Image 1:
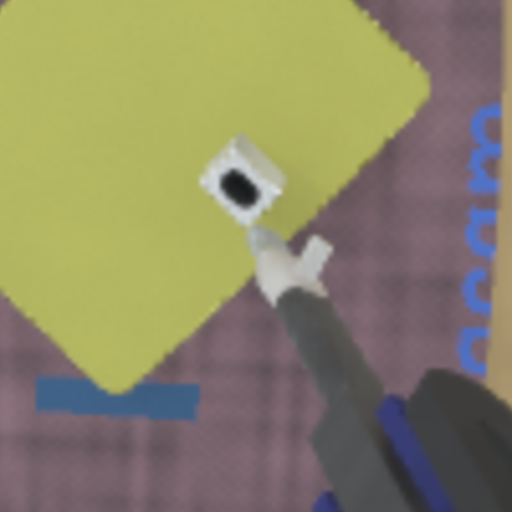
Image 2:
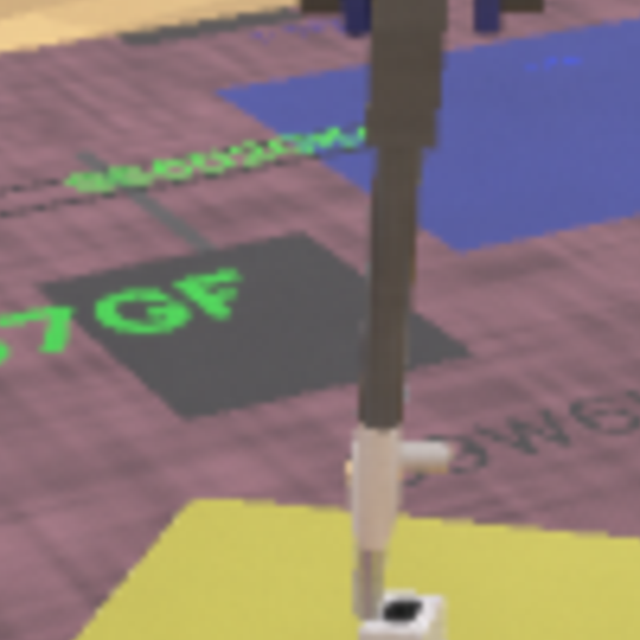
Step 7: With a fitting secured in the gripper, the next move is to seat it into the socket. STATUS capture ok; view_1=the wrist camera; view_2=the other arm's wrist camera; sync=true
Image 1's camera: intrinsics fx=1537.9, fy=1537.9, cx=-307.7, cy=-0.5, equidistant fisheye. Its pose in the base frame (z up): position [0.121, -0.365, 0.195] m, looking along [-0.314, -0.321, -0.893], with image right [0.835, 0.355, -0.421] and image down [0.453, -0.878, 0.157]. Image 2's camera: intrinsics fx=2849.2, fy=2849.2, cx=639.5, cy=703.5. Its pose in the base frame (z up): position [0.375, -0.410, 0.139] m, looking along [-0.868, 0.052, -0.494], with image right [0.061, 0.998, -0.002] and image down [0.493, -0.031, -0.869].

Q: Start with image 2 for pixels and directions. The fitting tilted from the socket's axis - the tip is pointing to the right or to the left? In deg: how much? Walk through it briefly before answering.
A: Tip at (366, 605)
50 mm back along its center line: (398, 153)
If it were straight, that would be at (338, 86)
The difference has a component of 56.8 px to the right
At about 12.01 px/mm, that's 56.8 / 12.01 = 4.7 mm
Its rear end leans asin(4.7 / 50) = 5° that way, so its tip points to the left
=> left, 5°

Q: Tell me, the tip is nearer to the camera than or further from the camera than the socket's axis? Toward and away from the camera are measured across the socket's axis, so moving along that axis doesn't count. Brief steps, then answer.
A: Image 2: tip at (366, 605), socket at (401, 610)
Image 1: tip at (263, 238), socket at (239, 189)
Let g be the gap along the axis, d the offset away from image 2's camera, and s the offset to the right in image 2
s ≈ -3.3 mm
In image 2 it looks 0.6 mm out along the axis: 0.89 g + 0.46 d = 0.6
In image 1 it looks 4.6 mm across the axis (right is positive): -0.99 d + 0.14 s = 4.6
Solving: g = 3.3 mm, d = -5.1 mm
=> nearer

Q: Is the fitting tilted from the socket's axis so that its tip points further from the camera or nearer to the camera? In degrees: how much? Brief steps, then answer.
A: If it were straight, the fitting would be seen about 62° from end-on
It's seen about 48° from end-on
Its rear end leans 62 - 48 = 14° nearer to the camera, so its tip points further from the camera
=> further, 14°

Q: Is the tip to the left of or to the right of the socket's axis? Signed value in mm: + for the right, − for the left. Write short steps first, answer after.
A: Tip at (366, 605), socket at (401, 610)
Gap along the axis ≈ 3.4 mm
Pushed straight in, it lands at (368, 637)
Its miss has a component of 34.4 px to the left
Scale that way ≈ 10.53 px/mm
Offset = 34.4 / 10.53 = 3.3 mm
=> -3.3
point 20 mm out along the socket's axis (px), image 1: (223, 239)
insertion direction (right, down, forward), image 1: [0.42, -0.16, 0.89]
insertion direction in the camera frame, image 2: [0.00, 0.87, 0.49]
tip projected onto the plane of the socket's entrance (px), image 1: (265, 230)
